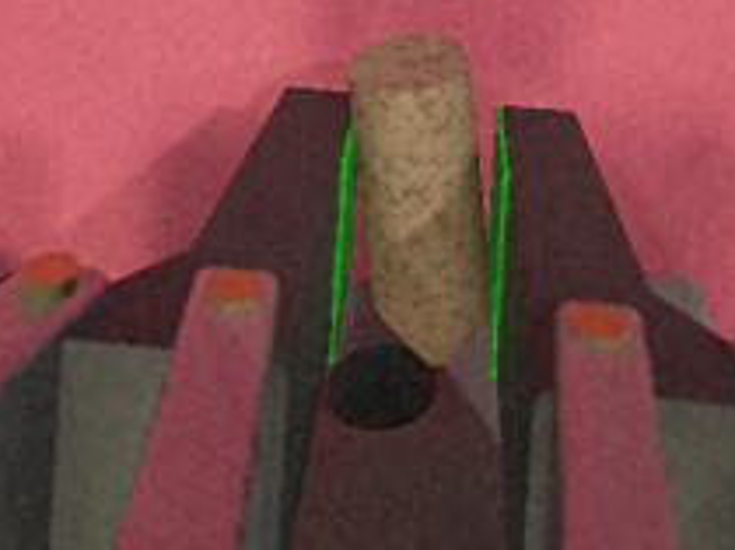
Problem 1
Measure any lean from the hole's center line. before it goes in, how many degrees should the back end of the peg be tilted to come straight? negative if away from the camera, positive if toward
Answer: -3°
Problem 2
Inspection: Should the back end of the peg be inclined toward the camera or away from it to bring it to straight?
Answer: The back end should be inclined 3° away from the camera.
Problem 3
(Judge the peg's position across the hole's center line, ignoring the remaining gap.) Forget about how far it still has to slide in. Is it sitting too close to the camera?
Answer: Yes
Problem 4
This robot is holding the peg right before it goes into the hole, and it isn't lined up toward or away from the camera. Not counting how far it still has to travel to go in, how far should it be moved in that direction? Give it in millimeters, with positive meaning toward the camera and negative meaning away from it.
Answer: -7.1 mm
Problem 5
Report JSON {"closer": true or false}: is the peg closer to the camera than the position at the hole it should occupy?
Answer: {"closer": true}
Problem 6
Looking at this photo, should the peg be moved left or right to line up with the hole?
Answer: It should be moved left.
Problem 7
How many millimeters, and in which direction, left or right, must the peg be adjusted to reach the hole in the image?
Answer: 7.7 mm, left
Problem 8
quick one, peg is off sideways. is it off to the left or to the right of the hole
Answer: to the right
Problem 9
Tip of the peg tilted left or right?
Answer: Right
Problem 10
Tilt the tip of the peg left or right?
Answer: Left
